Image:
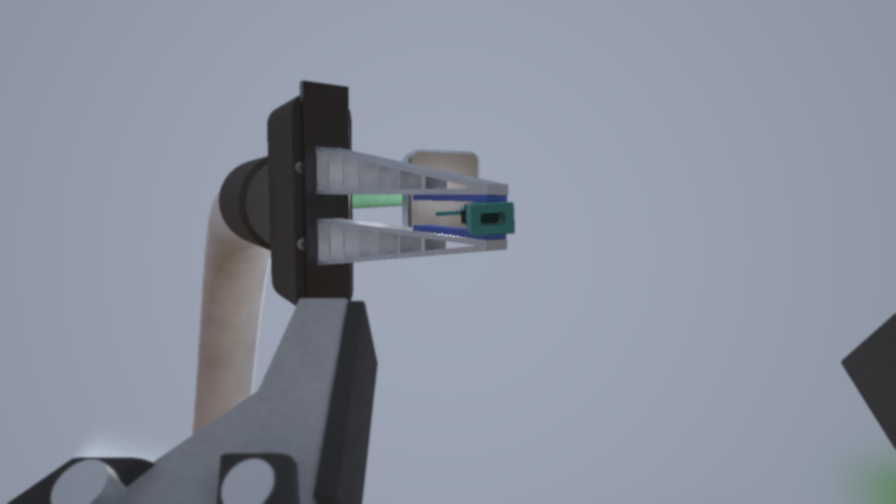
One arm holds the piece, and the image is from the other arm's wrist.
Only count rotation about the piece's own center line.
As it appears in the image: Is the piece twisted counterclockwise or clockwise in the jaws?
counterclockwise
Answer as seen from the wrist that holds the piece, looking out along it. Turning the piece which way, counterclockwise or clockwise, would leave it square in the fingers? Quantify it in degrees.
counterclockwise, 4°
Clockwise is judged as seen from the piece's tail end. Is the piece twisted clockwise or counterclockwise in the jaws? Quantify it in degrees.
clockwise, 4°
